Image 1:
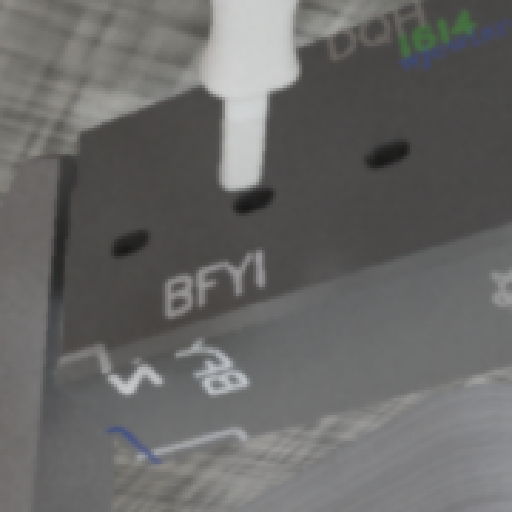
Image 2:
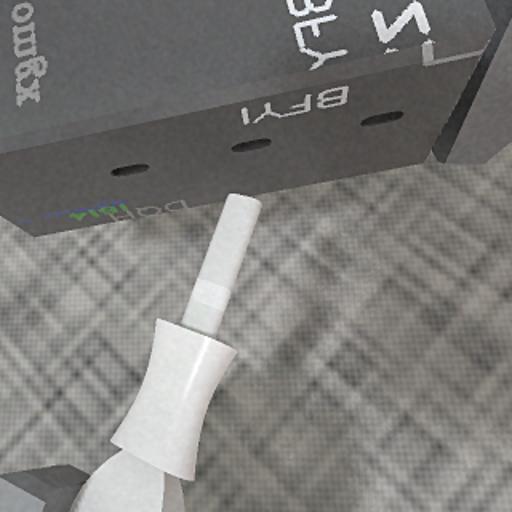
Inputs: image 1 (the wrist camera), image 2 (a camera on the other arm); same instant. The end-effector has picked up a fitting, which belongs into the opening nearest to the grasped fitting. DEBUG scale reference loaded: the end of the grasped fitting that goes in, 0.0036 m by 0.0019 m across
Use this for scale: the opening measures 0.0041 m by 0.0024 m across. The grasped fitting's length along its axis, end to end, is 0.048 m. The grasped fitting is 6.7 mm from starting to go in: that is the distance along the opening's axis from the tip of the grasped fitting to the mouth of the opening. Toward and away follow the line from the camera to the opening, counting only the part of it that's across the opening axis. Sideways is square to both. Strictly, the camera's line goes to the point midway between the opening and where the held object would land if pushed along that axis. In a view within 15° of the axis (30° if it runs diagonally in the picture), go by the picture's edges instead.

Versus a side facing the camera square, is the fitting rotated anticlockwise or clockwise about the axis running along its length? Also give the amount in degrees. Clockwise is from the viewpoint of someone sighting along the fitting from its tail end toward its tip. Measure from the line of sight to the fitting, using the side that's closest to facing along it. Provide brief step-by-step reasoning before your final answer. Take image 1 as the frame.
Across its tip, its midline runs from [220, 183] to [258, 175]
Square to the camera, that would run from [219, 177] to [259, 181]
So it's rolled about 22° anticlockwise
Final answer: anticlockwise, 22 degrees
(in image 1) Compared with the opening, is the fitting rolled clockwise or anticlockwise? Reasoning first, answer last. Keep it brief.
Across its tip, its midline runs from [220, 183] to [258, 175]
Matched to the opening, that would run from [219, 179] to [259, 179]
So it's rolled about 15° anticlockwise
Final answer: anticlockwise
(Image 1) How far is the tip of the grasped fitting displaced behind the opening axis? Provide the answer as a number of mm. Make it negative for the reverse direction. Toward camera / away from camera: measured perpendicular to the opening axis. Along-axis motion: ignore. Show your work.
Image 1: tip at [239, 179], opening at [253, 200]
Image 2: tip at [245, 198], opening at [251, 145]
Let g be the gap along the axis, d the offset away from image 1's camera, and s the offset to the right in image 1
s ≈ 0.2 mm
In image 1 it looks 2.2 mm out along the axis: 0.7 g + 0.71 d = 2.2
In image 2 it looks 5.1 mm out along the axis: 0.93 g + 0.33 d + 0.16 s = 5.1
Solving: g = 6.7 mm, d = -3.5 mm
Final answer: -3.5
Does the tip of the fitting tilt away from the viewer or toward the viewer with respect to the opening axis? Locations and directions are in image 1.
away
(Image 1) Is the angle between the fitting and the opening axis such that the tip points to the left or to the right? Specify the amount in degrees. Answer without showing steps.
left, 26 degrees
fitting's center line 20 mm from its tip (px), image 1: [253, 16]
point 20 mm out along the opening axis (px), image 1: [150, 68]
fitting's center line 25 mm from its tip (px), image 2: [153, 453]
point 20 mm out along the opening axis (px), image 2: [292, 335]
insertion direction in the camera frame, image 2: [-0.12, -0.91, 0.40]
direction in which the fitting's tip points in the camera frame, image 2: [0.38, -0.88, 0.29]
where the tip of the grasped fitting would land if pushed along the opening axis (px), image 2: [232, 137]
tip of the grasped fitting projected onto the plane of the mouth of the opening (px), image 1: [272, 221]
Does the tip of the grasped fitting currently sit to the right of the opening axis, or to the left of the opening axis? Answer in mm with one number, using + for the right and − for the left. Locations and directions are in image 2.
-1.8
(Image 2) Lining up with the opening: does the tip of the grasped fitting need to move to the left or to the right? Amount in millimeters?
right, 1.8 mm
